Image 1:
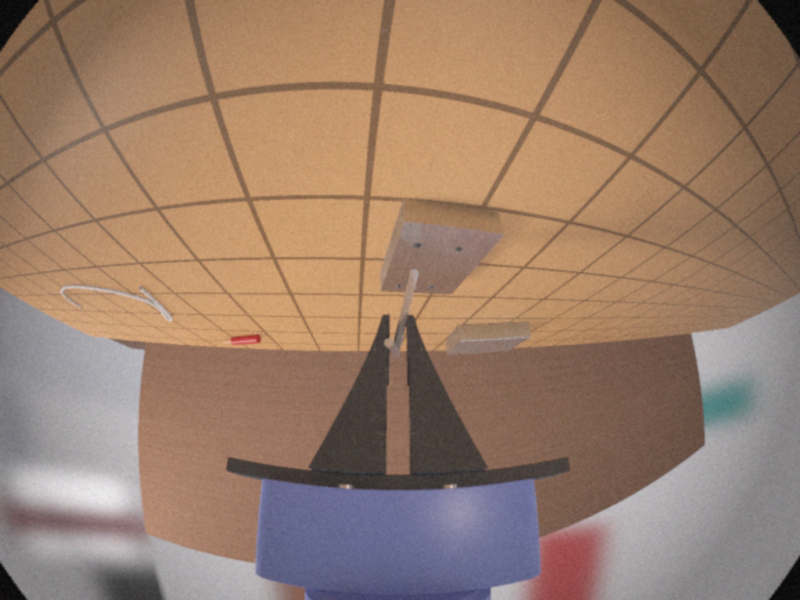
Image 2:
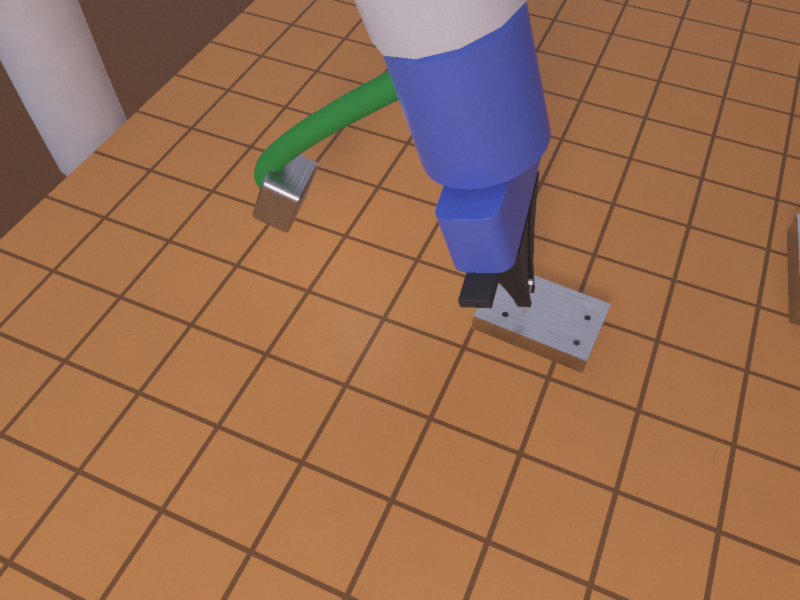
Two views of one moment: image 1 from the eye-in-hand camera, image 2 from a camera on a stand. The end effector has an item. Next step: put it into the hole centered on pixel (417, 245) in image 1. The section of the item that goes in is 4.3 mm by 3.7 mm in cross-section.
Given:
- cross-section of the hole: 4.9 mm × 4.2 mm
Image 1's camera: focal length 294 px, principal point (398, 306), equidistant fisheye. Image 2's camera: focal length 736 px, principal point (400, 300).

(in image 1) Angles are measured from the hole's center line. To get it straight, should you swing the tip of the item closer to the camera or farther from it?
closer

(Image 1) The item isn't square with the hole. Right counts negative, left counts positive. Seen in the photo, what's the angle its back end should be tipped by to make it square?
-15°

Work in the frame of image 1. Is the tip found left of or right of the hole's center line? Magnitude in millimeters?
Left, 2.6 mm

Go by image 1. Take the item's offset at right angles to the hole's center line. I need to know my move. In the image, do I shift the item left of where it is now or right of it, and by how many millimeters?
Right of it, 2.6 mm

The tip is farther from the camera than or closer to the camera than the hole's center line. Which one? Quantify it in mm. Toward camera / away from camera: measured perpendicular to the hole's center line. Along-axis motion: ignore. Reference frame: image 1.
Farther, 10.7 mm

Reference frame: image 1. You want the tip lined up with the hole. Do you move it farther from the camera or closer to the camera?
Closer

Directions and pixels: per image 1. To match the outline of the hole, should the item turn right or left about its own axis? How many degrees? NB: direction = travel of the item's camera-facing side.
Unclear from this view: probably between 4° right and 39° right. A closer look or another angle would help.
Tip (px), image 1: (414, 271)
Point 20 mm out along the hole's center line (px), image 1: (420, 281)
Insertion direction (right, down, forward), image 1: [-0.04, -0.93, 0.35]
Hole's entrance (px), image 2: (505, 314)
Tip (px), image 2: (523, 311)
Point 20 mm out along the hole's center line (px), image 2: (509, 295)
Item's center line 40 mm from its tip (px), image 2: (528, 285)
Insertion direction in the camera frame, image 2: [-0.01, 0.62, 0.79]
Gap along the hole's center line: 8.8 mm
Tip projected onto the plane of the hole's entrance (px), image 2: (521, 320)
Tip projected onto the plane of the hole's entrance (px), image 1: (413, 256)

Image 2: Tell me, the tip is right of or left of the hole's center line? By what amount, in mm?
Right, 10.9 mm

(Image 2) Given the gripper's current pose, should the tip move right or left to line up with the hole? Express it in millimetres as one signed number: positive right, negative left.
-10.9

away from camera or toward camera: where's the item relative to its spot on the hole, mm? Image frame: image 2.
toward camera, 1.8 mm
